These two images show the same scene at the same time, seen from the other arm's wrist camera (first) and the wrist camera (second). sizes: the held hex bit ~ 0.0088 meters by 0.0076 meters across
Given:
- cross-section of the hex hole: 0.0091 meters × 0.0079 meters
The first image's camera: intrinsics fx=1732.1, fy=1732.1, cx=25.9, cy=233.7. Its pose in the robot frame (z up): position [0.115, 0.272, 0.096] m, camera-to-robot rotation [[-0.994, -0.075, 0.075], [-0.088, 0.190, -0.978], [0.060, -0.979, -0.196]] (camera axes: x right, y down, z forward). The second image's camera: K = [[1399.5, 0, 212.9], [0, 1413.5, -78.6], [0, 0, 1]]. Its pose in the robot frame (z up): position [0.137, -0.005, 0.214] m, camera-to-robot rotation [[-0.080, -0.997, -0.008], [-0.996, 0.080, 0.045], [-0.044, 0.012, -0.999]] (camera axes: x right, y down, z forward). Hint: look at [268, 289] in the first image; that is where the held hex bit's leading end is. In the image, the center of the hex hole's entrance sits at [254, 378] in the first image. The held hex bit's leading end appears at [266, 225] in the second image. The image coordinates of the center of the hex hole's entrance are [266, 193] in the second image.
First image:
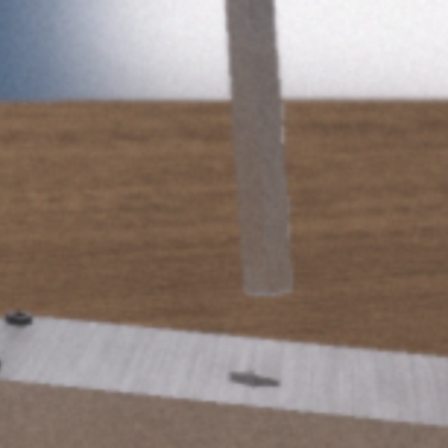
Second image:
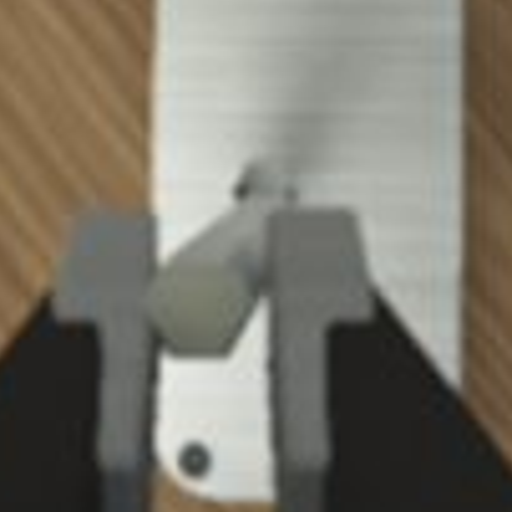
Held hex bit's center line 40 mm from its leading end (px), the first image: [252, 41]

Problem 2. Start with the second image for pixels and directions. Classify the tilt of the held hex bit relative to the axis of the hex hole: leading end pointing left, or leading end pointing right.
Right

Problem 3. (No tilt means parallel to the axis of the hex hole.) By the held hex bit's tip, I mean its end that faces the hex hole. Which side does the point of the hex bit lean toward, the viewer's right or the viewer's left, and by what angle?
The viewer's right, 3°
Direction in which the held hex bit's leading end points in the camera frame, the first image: [0.09, 0.97, 0.23]

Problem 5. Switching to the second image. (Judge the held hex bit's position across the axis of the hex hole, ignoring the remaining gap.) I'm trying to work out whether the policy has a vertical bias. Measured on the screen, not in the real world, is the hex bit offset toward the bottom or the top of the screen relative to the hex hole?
Bottom

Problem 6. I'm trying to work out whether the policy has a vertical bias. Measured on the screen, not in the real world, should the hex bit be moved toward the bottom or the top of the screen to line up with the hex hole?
Top
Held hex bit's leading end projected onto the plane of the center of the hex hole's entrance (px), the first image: [260, 379]
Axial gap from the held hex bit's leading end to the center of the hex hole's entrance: 14.8 mm
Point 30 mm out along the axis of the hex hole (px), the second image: [264, 246]
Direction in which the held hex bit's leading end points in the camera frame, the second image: [0.10, 0.13, 0.99]
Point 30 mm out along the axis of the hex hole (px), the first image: [270, 196]
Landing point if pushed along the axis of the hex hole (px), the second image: [267, 201]

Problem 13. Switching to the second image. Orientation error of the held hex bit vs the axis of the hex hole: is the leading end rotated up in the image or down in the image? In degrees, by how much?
Down, 8°

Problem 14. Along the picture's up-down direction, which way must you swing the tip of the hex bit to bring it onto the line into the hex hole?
Upward
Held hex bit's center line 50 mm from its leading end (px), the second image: [231, 268]

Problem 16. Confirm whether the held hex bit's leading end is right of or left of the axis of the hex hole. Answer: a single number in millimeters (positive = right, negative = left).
0.1

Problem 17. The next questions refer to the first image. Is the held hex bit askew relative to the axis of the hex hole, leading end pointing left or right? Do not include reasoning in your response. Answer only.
Right

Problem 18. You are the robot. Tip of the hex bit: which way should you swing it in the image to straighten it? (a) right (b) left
b

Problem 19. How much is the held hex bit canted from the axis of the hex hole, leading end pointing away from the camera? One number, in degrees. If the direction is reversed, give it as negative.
3

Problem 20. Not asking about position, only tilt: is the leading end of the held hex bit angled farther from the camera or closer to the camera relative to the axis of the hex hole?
Farther
